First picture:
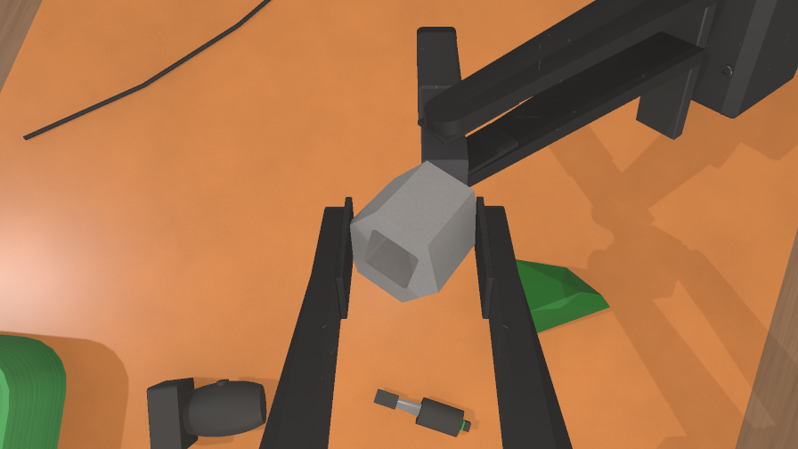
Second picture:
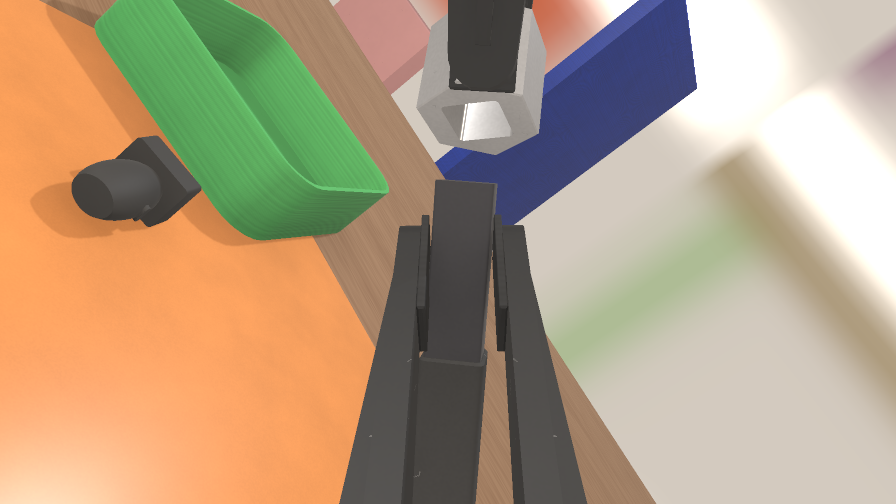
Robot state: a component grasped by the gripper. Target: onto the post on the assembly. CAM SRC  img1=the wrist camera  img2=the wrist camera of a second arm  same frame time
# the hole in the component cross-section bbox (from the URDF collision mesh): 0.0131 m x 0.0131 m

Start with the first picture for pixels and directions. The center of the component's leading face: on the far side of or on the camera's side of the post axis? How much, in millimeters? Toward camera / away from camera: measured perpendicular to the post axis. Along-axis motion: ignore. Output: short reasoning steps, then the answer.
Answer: The first picture: leading end at (437, 206), post at (444, 178)
The second picture: leading end at (477, 121), post at (467, 181)
Let g be the gap along the axis, d the offset away from the first picture's camera, and s the offset to the right in the first picture
s ≈ -2.4 mm
In the first picture it looks 7.0 mm out along the axis: 0.61 g + 0.79 d + 0.01 s = 7.0
In the second picture it looks 13.2 mm out along the axis: 1.0 g - 0.02 s = 13.2
Solving: g = 13.2 mm, d = -1.3 mm
=> 1.3 mm to the camera's side
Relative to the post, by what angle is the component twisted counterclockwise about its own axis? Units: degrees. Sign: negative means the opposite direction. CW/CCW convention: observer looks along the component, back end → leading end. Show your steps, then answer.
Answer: Across its leading end, its midline runs from (396, 179) to (479, 232)
Matched to the post, that would run from (395, 190) to (482, 222)
So it's rolled about 17° clockwise
=> -17
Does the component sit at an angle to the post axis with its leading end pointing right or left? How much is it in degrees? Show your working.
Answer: Leading end at (437, 206)
20 mm back along its center line: (397, 251)
If it were straight, that would be at (440, 260)
The difference has a component of 42.7 px left
At about 4.17 px/mm, that's 42.7 / 4.17 = 10.2 mm
Its back end leans asin(10.2 / 20) = 31° that way, so its leading end points right
=> 31° right
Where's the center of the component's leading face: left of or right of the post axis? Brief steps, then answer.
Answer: Leading end at (437, 206), post at (444, 178)
Gap along the axis ≈ 13.2 mm
Pushed straight on, it lands at (436, 175)
Its miss has a component of 8.6 px left
Scale that way ≈ 3.59 px/mm
Offset = 8.6 / 3.59 = 2.4 mm
=> left
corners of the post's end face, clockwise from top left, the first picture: (422, 160), (468, 159), (466, 195), (421, 196)
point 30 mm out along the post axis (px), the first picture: (449, 254)
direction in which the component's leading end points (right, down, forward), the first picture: [0.52, -0.58, 0.63]
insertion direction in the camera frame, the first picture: [0.01, -0.68, 0.74]
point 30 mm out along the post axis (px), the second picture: (477, 40)
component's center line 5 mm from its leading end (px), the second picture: (480, 103)
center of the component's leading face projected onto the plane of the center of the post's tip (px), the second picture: (473, 181)
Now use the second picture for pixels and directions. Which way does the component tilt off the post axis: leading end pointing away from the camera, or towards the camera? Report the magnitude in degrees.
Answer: 31° towards
